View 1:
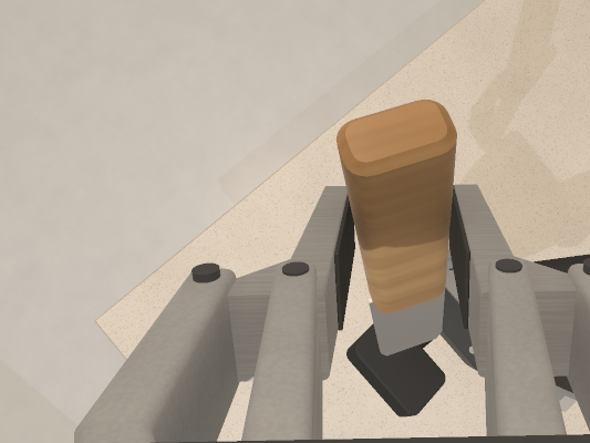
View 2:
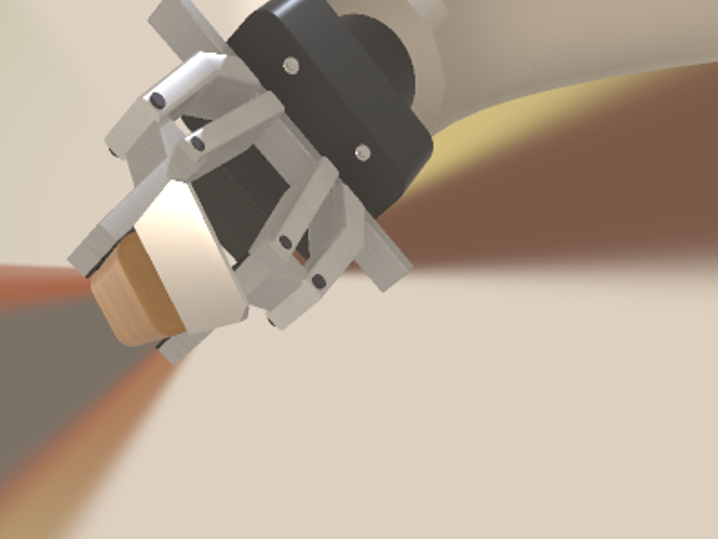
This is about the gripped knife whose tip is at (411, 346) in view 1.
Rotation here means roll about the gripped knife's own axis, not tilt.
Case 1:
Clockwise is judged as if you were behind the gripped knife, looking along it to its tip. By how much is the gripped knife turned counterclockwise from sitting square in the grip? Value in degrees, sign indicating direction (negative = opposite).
+19

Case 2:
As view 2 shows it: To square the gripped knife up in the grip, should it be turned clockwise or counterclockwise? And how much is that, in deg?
19 deg counterclockwise

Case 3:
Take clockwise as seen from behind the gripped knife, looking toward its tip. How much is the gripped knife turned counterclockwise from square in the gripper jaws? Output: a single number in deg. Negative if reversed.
+19
